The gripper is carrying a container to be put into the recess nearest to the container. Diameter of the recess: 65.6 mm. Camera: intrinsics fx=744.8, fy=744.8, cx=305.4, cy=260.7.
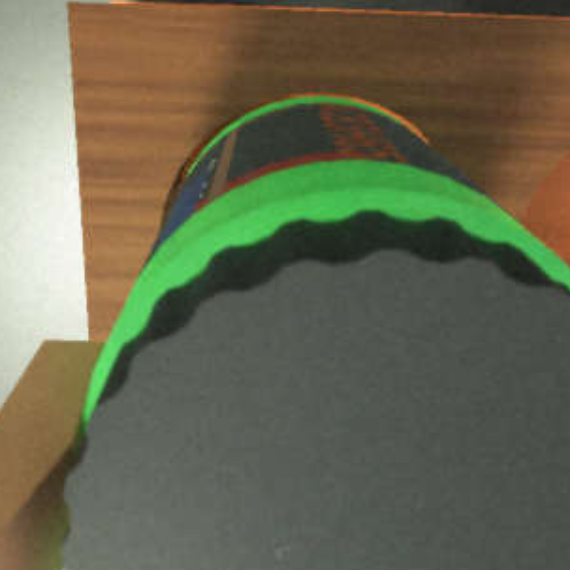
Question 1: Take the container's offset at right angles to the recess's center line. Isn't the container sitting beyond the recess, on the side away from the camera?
No

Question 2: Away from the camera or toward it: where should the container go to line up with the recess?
Away from it

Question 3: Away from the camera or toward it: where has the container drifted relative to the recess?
Toward it

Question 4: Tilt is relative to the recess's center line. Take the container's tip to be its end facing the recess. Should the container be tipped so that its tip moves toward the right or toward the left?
Its tip should move toward the right.

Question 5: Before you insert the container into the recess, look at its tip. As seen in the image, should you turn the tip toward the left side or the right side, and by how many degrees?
The right side, 2 degrees

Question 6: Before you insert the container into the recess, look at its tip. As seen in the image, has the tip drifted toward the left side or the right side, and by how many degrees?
The left side, 2 degrees
